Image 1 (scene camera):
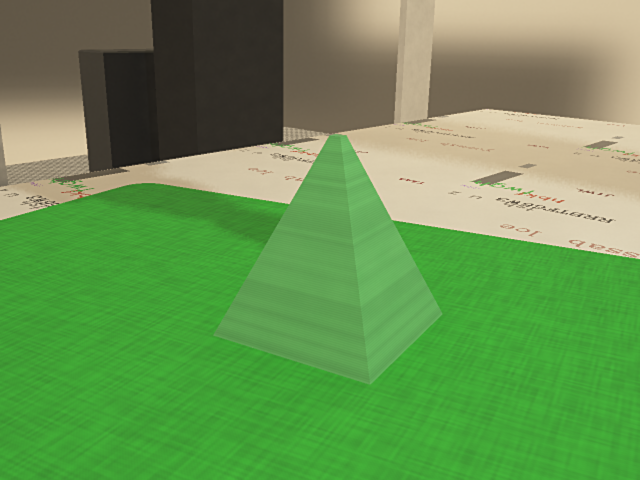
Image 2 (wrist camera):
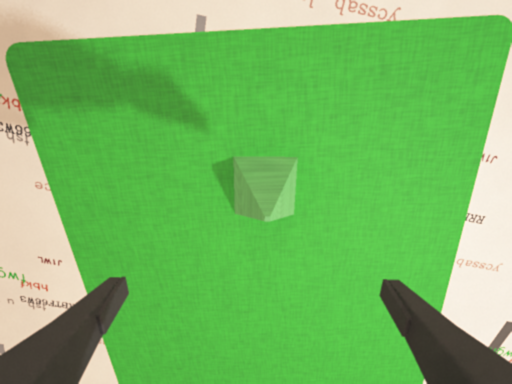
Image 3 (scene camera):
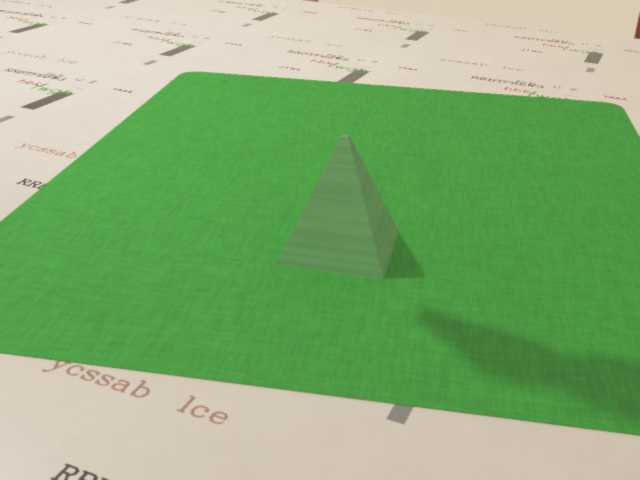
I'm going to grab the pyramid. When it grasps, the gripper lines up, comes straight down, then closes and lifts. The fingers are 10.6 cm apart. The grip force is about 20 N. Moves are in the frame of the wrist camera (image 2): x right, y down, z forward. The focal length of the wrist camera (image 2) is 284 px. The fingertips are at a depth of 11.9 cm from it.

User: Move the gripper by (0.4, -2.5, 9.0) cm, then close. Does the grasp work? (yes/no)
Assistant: yes

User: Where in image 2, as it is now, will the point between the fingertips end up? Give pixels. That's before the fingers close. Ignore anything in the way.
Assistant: (260, 212)
